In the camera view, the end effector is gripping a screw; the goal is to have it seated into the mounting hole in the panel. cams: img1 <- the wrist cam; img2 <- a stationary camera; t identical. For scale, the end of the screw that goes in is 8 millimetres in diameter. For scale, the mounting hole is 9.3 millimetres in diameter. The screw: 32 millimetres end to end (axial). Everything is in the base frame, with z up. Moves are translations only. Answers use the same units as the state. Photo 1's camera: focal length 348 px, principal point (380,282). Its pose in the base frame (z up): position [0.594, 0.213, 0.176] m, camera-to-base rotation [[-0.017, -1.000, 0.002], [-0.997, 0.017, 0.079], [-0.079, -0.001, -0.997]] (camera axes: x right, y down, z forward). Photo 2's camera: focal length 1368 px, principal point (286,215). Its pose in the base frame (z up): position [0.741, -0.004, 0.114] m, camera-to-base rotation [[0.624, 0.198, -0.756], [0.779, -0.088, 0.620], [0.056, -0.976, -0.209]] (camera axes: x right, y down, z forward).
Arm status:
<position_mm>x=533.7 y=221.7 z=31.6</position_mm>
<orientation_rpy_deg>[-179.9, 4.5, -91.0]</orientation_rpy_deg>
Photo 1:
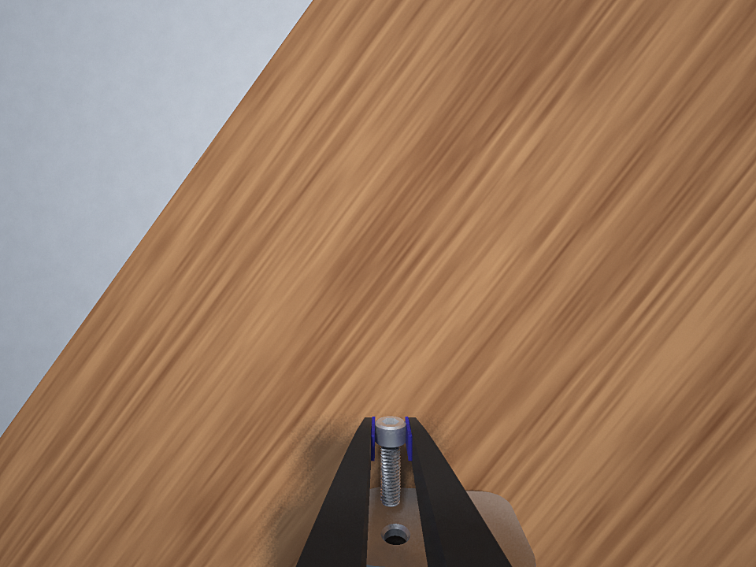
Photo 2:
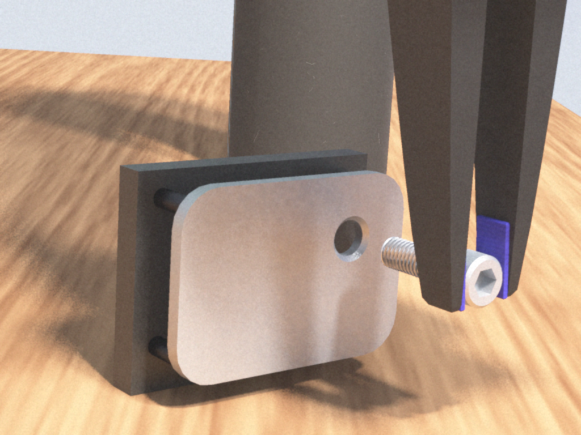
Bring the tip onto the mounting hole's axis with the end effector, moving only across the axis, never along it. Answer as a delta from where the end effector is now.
x=0.0 y=-2.1 z=0.7
